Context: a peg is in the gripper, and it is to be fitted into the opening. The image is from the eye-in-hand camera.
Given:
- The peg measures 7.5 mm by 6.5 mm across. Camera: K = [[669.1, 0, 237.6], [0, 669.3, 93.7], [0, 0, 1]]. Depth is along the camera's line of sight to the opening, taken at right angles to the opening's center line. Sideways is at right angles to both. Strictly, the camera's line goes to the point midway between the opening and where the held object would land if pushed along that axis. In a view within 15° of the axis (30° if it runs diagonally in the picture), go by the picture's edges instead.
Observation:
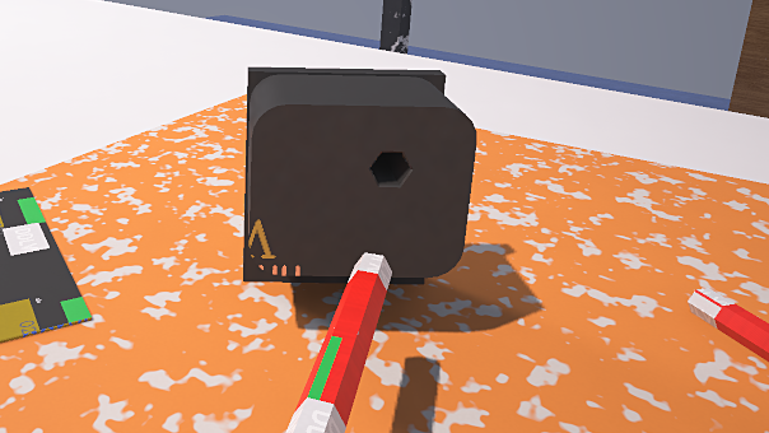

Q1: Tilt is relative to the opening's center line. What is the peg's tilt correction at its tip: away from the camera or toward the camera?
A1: The tip needs 9.9° toward the camera.
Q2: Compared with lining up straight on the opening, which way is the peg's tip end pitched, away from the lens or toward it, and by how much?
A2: Away from the lens, 9.9°
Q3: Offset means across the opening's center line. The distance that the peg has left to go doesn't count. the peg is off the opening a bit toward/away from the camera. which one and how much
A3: away, 11.8 mm
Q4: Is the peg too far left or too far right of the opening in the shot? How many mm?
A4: Left, 11.8 mm
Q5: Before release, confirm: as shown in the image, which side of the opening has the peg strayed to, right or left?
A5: Left
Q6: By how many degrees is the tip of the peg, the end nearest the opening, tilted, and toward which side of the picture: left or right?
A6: 18.1° to the right
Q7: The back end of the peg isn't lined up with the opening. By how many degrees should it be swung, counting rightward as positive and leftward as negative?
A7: +18.1°
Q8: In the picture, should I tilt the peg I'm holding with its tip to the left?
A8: Yes
